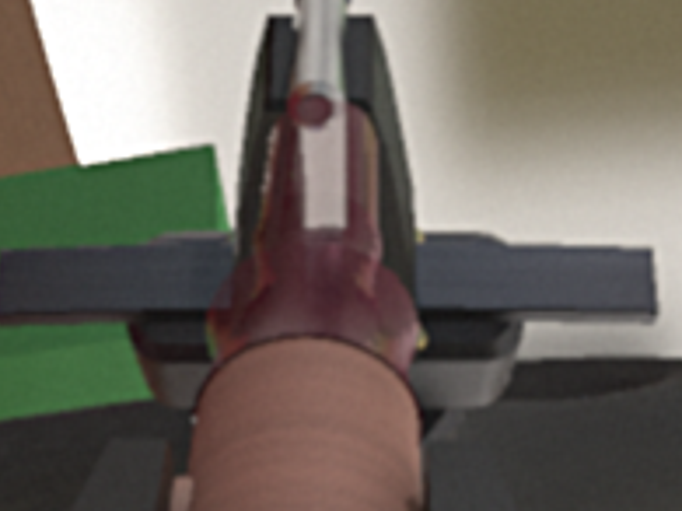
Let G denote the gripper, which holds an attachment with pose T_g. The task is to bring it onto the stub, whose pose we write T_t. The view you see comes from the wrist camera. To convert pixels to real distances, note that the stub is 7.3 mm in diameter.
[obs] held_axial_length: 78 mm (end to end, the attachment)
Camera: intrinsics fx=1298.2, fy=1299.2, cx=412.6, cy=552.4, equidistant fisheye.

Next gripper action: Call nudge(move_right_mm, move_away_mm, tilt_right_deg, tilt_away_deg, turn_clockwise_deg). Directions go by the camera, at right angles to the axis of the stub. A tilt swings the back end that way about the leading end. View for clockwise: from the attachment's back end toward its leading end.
nudge(-1.1, 1.4, 1, -1, 0)
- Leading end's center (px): (323, 143)
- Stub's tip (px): (316, 109)
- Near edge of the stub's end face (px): (316, 92)
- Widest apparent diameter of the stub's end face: 37 px
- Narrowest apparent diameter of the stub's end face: 33 px
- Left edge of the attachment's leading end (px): (271, 140)
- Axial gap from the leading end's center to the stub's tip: 14 mm
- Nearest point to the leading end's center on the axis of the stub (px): (313, 153)
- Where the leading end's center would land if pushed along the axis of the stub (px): (325, 100)
